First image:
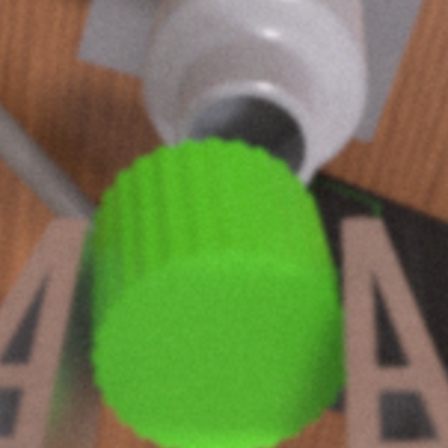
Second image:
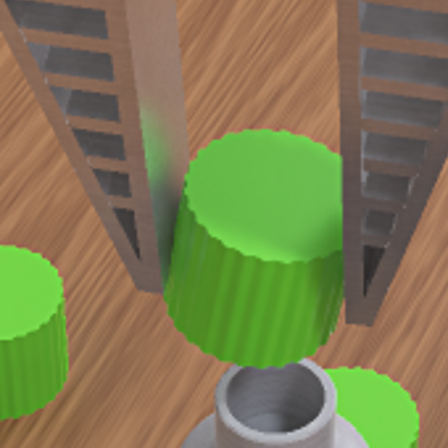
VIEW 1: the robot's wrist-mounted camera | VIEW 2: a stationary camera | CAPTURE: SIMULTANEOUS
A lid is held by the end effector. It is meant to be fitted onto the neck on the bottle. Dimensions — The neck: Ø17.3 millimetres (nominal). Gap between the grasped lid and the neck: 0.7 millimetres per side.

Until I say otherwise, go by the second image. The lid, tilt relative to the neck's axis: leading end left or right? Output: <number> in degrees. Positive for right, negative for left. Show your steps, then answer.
Leading end at x=251, y=300
20 mm back along its center line: x=274, y=199
If it were straight, that would be at x=251, y=194
The difference has a component of 23.6 px right
At about 7.63 px/mm, that's 23.6 / 7.63 = 3.1 mm
Its back end leans asin(3.1 / 20) = 9° that way, so its leading end points left
=> -9
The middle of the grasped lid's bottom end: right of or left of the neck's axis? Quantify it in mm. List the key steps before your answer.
Leading end at x=251, y=300, neck at x=275, y=395
Gap along the axis ≈ 19.2 mm
Pushed straight on, it lands at x=251, y=394
Its miss has a component of 23.9 px left
Scale that way ≈ 7.07 px/mm
Offset = 23.9 / 7.07 = 3.4 mm
=> 3.4 mm left
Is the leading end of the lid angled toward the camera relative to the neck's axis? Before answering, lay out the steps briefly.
If it were straight, the lid would be seen about 44° from end-on
It's seen about 43° from end-on
Its back end leans 44 - 43 = 1° toward the camera, so its leading end points away from the camera
=> no
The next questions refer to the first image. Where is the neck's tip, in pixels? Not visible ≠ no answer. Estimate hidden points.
x=246, y=148
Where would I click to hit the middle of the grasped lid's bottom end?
x=205, y=239
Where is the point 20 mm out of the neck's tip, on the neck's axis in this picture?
x=236, y=238
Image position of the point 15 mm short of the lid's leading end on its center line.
x=218, y=321
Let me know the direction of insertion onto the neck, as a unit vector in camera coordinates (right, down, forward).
[-0.03, -0.34, 0.94]
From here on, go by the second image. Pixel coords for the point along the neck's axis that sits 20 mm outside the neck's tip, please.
x=276, y=297
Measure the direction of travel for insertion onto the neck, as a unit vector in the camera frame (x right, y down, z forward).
[-0.02, 0.74, 0.67]
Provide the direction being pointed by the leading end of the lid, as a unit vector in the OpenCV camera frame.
[-0.17, 0.71, 0.69]
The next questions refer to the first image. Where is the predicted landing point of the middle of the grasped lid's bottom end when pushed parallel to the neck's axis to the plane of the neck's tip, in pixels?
x=218, y=152
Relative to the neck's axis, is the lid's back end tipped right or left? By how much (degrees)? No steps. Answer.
9° right
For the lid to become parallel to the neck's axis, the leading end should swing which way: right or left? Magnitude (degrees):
9° right
